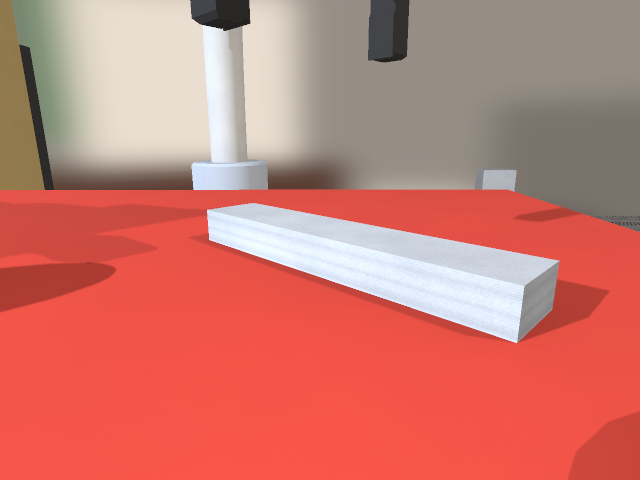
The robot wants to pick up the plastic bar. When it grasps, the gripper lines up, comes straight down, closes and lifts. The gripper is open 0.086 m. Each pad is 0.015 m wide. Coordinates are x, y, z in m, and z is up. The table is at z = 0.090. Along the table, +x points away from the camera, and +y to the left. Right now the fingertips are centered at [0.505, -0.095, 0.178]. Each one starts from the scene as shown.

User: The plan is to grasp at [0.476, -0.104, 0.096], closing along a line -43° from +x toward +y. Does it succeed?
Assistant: Yes.

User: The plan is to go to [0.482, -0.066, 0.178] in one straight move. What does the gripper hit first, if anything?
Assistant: Nothing
